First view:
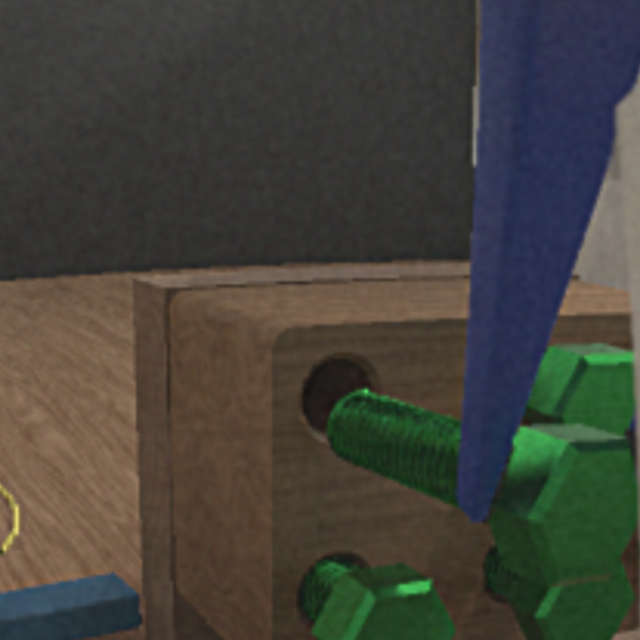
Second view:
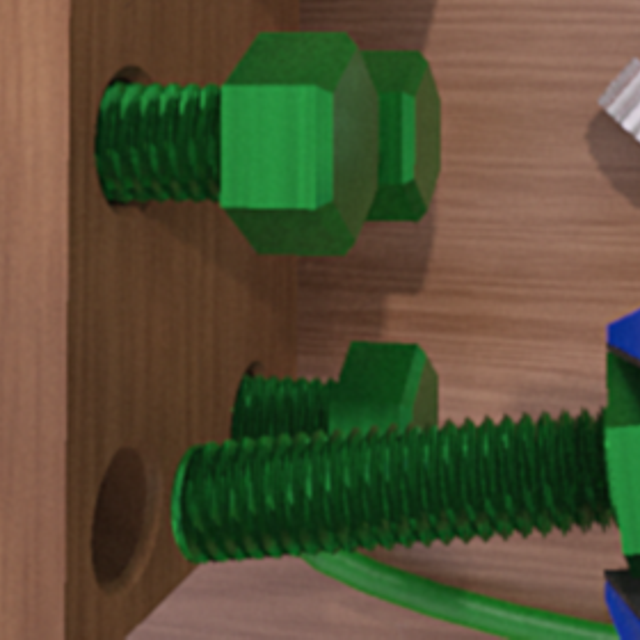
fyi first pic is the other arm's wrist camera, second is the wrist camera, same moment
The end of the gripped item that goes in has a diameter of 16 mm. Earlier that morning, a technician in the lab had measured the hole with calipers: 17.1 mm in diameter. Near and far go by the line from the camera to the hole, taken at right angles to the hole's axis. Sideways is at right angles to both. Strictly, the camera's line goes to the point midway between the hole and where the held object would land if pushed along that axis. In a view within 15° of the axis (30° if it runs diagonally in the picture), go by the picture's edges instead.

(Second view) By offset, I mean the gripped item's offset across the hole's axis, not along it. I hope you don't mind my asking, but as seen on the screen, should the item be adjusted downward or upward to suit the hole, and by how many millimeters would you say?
Downward, 2 mm
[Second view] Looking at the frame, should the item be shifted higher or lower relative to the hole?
Lower
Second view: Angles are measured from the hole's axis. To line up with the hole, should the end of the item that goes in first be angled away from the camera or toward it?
toward
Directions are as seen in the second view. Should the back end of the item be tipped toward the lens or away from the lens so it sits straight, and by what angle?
Away from the lens, 2.8°
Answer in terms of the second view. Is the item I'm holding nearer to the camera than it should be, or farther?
It's farther than it should be.
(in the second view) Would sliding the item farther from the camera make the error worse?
Yes
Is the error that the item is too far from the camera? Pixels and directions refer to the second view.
Yes
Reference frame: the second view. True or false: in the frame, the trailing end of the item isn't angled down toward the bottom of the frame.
True
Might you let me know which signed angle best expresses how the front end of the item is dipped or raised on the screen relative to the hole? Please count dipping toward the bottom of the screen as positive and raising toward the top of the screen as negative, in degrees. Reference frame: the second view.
+7.3°
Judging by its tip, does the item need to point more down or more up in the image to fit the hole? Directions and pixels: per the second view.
up
